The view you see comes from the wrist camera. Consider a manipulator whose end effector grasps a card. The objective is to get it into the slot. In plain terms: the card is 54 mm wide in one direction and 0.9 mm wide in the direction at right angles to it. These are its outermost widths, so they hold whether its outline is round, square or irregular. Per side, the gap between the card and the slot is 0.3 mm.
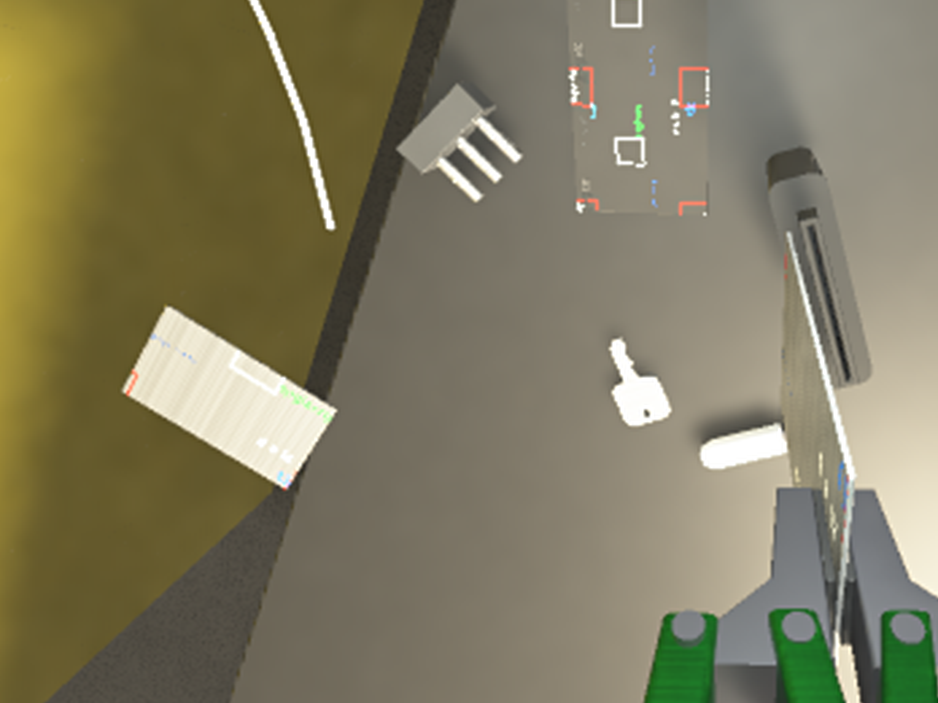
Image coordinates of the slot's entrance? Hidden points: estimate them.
(830, 305)
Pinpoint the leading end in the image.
(784, 321)
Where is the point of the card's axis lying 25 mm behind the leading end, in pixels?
(795, 375)
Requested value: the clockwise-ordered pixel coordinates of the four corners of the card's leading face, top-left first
(786, 235), (789, 235), (783, 397), (780, 397)
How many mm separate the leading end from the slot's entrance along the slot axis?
31.2 mm
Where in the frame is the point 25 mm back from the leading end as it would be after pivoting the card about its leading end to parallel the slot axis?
(788, 362)
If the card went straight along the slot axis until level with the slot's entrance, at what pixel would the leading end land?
(781, 281)
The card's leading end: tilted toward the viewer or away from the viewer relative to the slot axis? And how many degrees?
Toward, 9°
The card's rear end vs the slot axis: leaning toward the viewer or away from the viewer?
Away
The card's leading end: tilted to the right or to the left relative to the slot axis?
Left
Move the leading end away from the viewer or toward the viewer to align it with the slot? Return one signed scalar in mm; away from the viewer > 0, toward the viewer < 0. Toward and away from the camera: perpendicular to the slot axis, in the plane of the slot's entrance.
10.8
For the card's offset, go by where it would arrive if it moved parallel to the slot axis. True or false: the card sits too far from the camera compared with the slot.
False
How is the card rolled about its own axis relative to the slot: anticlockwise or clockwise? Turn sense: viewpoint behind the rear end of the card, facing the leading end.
Clockwise
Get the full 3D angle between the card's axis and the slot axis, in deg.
9°
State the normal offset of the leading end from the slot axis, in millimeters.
17.6 mm
